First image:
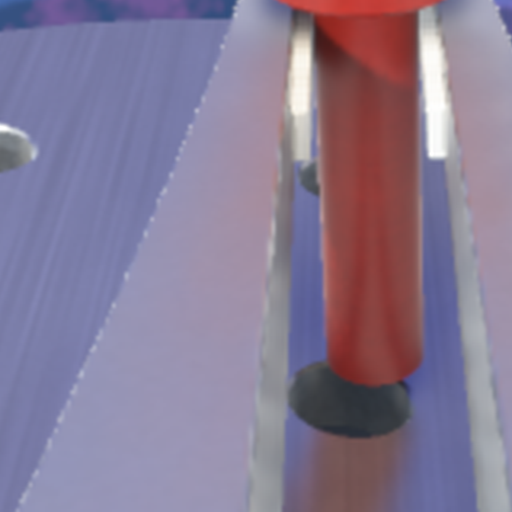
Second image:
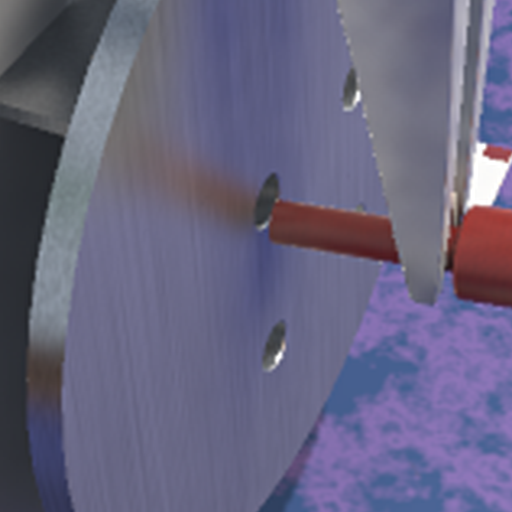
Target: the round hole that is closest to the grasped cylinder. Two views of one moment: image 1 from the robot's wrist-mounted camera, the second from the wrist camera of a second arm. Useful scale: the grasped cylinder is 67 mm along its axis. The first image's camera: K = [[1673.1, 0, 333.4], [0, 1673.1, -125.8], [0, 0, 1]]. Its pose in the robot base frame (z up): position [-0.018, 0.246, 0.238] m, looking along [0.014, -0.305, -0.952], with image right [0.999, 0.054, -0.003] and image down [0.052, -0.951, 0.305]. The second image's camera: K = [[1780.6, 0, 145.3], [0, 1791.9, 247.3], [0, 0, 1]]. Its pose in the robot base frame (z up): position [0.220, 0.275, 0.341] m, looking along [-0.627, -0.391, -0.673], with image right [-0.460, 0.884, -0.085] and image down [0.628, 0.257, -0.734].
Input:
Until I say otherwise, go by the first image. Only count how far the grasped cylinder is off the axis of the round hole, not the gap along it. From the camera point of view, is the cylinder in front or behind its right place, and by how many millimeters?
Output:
Behind, 3 mm
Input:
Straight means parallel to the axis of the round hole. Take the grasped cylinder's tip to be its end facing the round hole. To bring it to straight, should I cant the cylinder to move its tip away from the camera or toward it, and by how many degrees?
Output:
Tip toward the camera, 4°
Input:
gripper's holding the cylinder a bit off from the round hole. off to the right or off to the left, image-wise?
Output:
to the right
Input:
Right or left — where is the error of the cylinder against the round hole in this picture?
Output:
Right
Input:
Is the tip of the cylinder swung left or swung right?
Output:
It's swung right.
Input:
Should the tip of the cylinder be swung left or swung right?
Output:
It should be swung left.
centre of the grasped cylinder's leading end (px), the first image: (375, 353)
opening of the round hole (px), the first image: (350, 397)
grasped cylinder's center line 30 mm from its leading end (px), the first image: (366, 49)
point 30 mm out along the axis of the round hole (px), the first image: (384, 83)
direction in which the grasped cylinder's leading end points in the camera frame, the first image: [0.03, 0.93, 0.36]
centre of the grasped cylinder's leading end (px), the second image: (276, 221)
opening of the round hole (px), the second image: (267, 201)
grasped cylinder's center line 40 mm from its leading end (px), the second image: (480, 254)
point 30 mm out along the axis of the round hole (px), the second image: (411, 244)
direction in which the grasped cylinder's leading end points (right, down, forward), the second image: [-0.91, -0.15, 0.38]
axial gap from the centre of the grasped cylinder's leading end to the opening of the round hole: 3 mm
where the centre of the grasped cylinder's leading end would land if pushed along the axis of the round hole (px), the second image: (263, 217)
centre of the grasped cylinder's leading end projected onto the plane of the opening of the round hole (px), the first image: (372, 380)
